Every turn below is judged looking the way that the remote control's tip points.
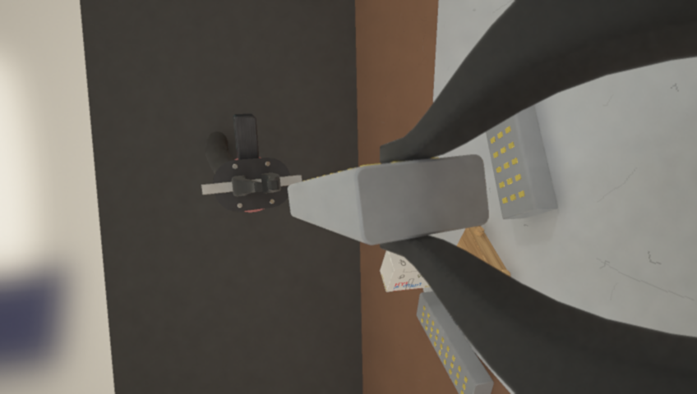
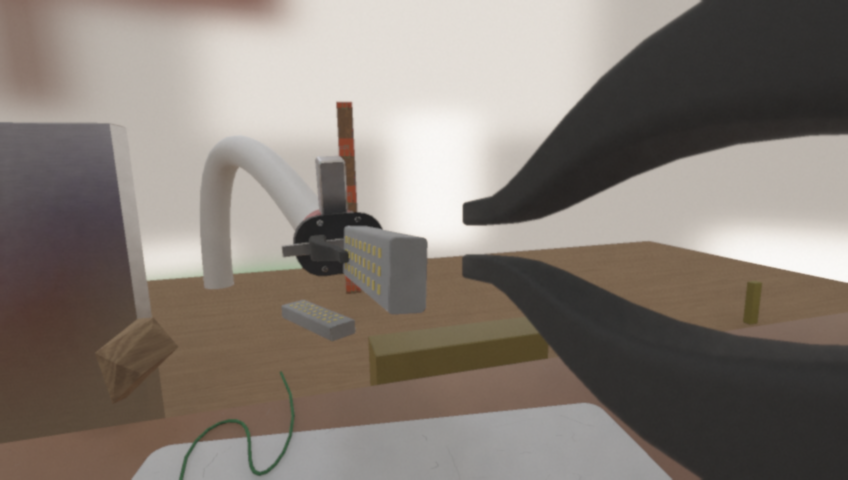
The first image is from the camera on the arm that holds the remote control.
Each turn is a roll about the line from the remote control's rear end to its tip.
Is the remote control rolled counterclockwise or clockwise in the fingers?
Counterclockwise
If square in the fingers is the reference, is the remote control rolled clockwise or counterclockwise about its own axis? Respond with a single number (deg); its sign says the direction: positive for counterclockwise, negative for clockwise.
+7.2
